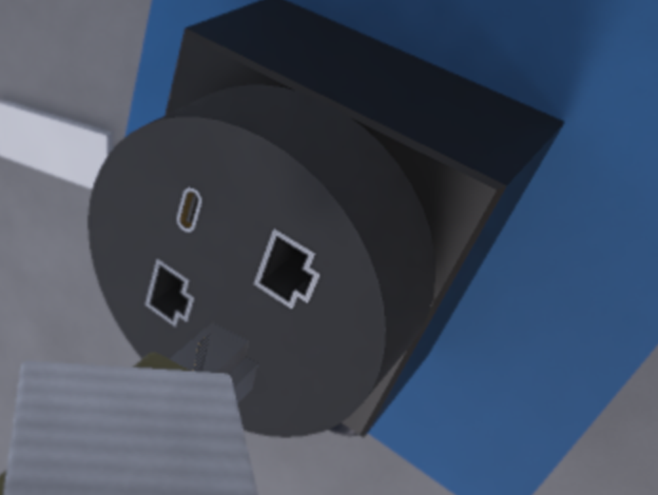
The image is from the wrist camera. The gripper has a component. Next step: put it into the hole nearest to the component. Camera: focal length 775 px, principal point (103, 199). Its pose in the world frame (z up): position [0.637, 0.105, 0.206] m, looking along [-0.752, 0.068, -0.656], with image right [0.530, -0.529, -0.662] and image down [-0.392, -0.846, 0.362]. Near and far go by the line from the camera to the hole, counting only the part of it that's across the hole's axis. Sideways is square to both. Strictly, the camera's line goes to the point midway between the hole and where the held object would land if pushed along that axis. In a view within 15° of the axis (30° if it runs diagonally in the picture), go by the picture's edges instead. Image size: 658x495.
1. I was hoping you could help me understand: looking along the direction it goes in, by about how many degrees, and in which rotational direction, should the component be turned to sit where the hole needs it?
8° clockwise
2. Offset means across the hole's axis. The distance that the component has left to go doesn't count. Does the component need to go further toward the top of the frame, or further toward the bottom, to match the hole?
Further toward the top
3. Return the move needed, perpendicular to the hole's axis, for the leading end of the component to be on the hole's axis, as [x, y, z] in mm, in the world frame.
[-0.7, 5.1, 0.0]
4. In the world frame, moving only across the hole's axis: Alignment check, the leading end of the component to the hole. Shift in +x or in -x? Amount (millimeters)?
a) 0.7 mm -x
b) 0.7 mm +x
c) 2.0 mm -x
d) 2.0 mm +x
a
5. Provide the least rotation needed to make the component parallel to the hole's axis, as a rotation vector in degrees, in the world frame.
[0, -6, 0]
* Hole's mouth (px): (283, 269)
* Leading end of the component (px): (225, 359)
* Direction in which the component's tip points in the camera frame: [0.61, -0.32, 0.73]
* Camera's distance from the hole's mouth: 14.6 cm
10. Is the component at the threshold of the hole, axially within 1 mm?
No
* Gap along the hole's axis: 24.5 mm
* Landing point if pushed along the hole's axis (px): (301, 292)
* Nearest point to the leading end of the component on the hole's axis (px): (205, 333)
